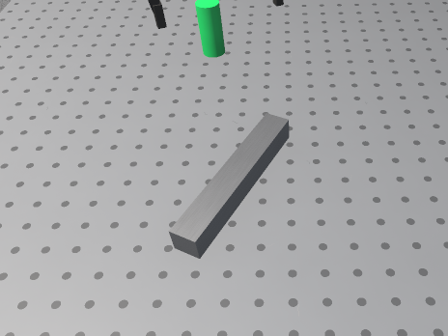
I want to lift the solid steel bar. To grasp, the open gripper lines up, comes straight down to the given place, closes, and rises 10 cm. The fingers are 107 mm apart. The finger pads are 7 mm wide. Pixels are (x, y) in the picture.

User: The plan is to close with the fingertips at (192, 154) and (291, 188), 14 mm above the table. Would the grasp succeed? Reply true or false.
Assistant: true
